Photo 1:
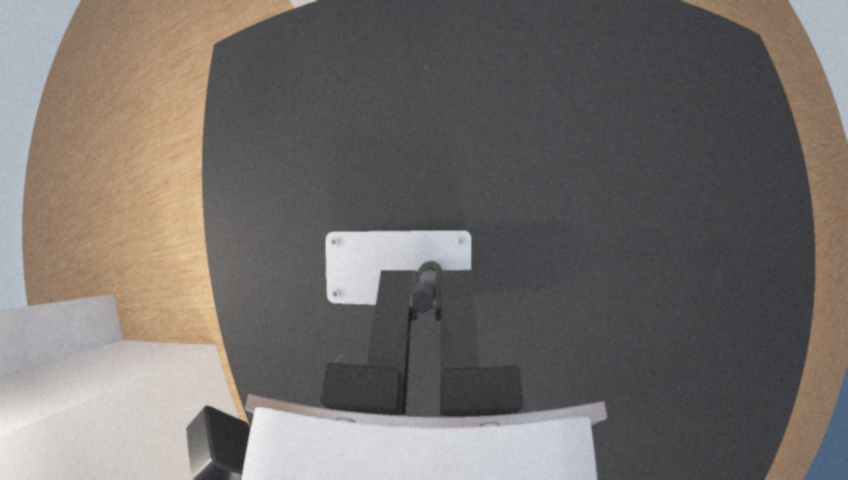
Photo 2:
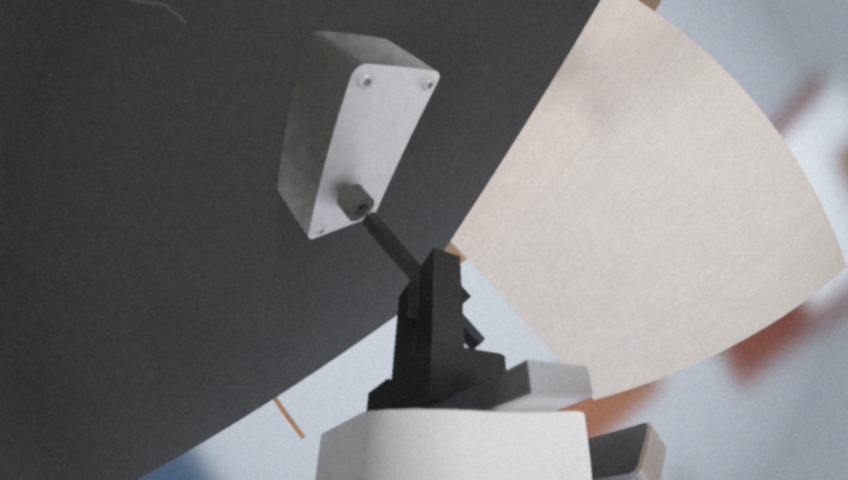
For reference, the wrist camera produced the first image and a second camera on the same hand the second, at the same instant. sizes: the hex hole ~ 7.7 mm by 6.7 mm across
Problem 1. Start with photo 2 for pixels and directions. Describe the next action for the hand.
It's lined up and straight, so slide it straight in.
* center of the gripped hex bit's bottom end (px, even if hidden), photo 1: [429, 275]
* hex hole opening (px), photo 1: [430, 274]
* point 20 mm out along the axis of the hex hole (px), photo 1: [428, 279]
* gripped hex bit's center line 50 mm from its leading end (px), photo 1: [424, 292]
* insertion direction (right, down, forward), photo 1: [0.06, 0.01, 1.00]
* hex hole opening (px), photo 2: [361, 210]
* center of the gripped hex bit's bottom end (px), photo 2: [368, 217]
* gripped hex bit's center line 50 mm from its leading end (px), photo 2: [450, 313]
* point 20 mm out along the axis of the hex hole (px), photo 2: [391, 245]
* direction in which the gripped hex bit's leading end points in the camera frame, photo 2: [-0.65, -0.72, 0.27]
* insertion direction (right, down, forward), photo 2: [-0.65, -0.71, 0.27]
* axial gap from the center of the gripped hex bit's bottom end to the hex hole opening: 5 mm
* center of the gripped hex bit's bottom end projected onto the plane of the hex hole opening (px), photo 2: [361, 210]
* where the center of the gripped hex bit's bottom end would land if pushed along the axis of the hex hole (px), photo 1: [430, 274]
